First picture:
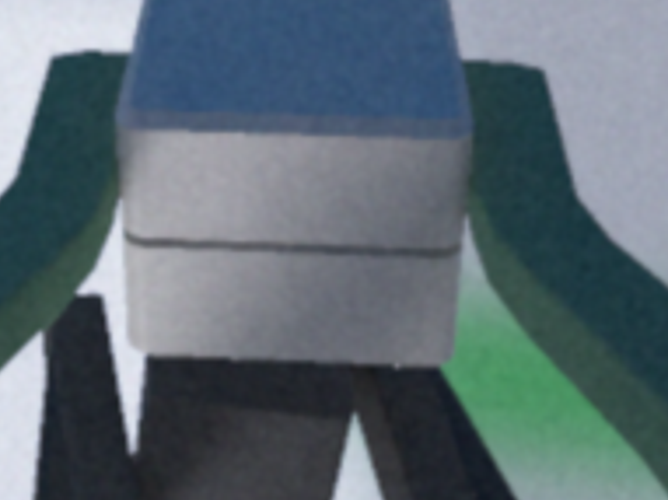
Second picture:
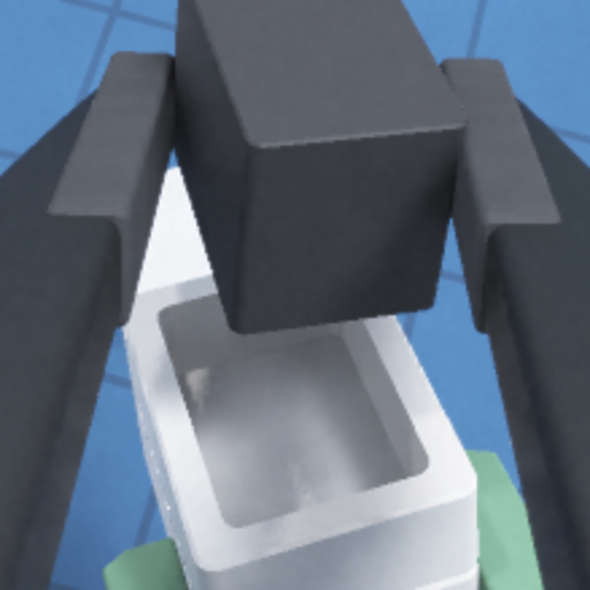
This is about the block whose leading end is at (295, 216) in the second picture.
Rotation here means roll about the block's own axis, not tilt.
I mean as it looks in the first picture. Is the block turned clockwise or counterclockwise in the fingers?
Clockwise
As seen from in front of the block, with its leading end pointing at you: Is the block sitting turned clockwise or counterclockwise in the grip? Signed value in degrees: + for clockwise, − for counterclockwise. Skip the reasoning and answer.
+16.0
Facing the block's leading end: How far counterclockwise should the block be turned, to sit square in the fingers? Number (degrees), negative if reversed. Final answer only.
+16.0
